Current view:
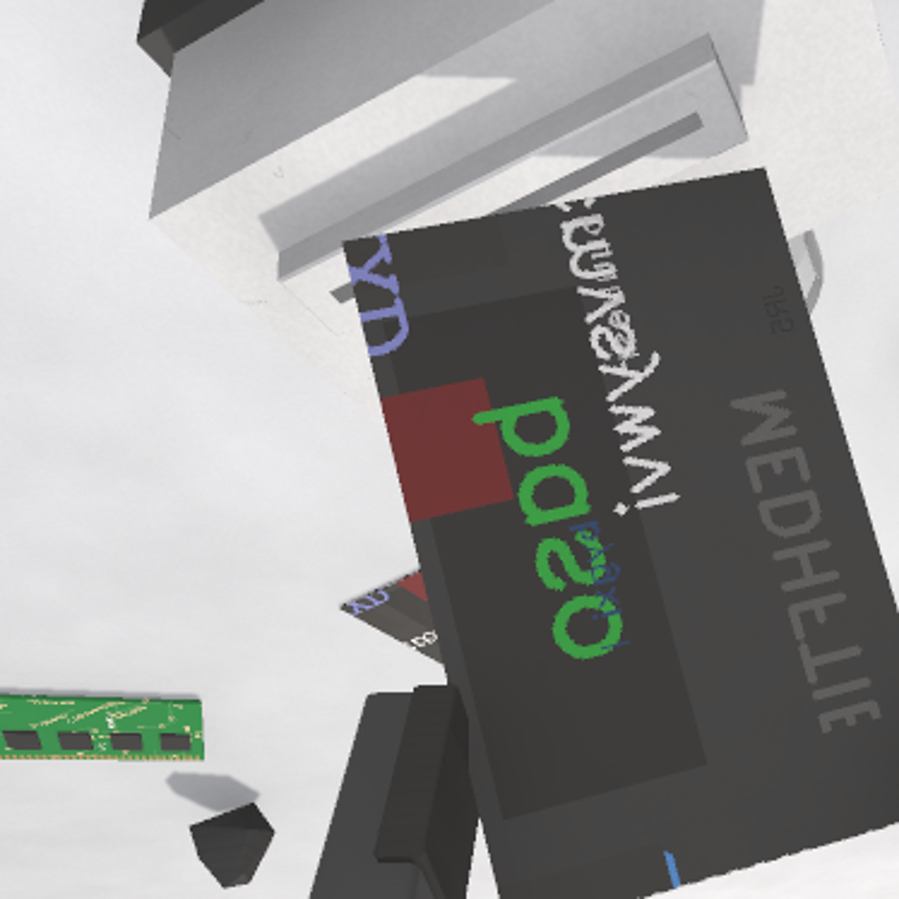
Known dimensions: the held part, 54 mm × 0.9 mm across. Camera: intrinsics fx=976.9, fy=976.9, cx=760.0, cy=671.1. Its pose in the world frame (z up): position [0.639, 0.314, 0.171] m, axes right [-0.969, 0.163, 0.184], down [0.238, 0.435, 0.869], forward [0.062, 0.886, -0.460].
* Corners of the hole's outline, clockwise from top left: x=329, y=292, x=695, y=111, x=703, y=127, x=341, y=303
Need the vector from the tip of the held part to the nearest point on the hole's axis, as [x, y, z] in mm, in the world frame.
[7.5, 2.1, 0.0]
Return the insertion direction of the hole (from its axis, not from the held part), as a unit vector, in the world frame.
[0.00, 0.00, -1.00]
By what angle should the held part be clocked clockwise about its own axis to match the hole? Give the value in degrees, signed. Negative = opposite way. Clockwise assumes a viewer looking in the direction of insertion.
-23
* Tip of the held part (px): x=560, y=204
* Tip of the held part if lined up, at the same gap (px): x=510, y=233
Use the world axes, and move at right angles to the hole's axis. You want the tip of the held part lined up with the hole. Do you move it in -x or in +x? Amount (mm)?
+x, 7.5 mm
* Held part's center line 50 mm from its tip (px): x=661, y=577
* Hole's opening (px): x=508, y=213
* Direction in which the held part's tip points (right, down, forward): [-0.27, -0.96, 0.12]
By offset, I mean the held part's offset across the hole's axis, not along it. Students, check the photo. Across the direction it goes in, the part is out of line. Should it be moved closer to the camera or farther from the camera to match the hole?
Farther
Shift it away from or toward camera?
Away
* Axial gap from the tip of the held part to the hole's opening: 4.0 mm
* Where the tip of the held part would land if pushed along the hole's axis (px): x=557, y=184
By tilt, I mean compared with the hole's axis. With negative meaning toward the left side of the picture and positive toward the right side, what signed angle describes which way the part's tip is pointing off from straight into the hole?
-7°
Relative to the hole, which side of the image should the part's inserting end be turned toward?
Right
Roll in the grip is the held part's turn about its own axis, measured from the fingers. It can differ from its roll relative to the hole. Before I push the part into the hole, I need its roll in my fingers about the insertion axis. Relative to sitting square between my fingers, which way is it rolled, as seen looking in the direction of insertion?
Clockwise
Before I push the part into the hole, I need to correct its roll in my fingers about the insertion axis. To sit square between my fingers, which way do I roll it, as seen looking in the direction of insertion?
Counterclockwise
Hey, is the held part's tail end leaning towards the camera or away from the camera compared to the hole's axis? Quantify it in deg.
Away, 20°
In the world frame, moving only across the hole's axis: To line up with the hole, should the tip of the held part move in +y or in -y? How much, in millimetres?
+y, 2.1 mm
